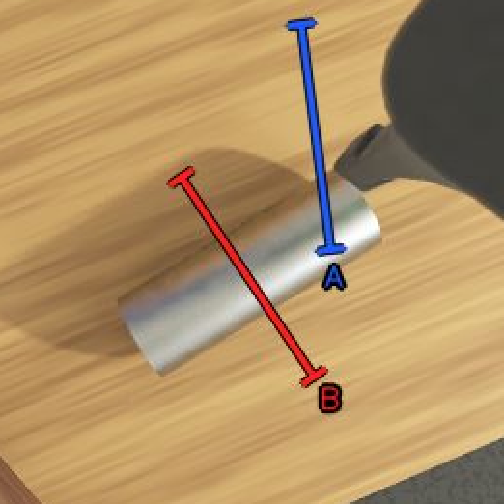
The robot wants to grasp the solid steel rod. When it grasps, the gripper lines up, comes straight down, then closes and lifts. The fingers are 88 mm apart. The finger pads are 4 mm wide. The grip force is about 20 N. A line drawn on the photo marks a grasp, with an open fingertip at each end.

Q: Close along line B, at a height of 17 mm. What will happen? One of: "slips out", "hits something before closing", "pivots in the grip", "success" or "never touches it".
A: success
